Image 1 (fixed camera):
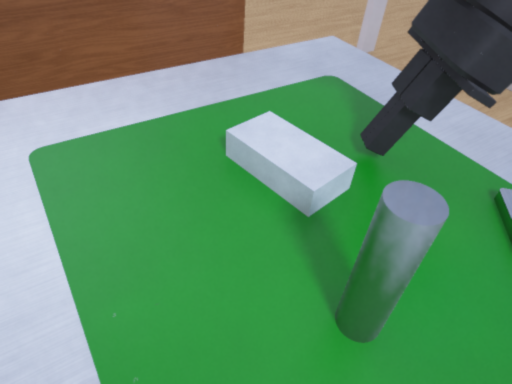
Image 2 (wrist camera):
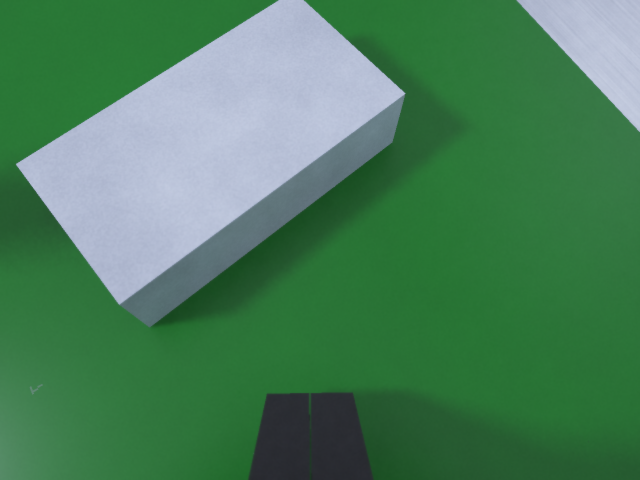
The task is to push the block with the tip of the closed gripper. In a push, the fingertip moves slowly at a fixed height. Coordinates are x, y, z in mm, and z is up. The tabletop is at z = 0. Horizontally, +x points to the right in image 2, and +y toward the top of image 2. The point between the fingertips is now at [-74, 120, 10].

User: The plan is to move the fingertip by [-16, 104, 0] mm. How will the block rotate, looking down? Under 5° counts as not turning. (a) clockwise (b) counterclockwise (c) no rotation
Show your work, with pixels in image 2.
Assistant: The push goes from [310, 428] to [263, 94].
In image 2, it goes mostly up.
The center of mass is at [224, 152]. Projected to the push's height, it's at [226, 157].
The push's line passes right of the center of mass.
Pushing up, right of the center of mass, turns it counterclockwise.
Answer: b

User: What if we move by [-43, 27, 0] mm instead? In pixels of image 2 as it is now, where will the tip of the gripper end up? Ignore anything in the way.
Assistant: [155, 325]

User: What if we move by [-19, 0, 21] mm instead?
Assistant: [224, 425]
